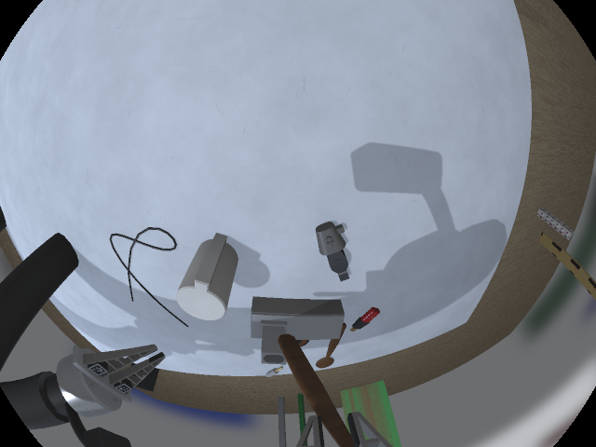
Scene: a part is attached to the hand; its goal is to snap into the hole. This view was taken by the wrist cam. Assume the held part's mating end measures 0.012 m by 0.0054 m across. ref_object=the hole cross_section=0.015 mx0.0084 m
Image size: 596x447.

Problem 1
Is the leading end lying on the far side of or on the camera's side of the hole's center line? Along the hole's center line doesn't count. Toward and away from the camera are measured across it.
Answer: camera's side
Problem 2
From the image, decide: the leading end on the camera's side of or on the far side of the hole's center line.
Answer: camera's side
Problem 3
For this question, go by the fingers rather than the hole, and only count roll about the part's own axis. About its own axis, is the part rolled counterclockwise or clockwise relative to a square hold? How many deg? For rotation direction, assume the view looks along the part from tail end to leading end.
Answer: clockwise, 7°
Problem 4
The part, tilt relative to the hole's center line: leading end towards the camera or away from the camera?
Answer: towards
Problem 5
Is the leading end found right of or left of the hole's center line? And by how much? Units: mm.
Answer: right, 8.0 mm
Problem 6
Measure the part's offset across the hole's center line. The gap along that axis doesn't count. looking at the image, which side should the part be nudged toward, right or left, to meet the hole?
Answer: left
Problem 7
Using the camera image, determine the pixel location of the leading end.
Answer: (284, 335)
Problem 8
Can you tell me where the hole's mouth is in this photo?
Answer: (273, 358)
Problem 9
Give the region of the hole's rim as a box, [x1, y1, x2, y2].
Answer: [263, 354, 284, 362]
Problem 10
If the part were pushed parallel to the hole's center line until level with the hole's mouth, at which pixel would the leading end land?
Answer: (284, 334)
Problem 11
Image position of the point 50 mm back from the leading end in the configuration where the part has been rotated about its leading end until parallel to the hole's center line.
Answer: (290, 392)
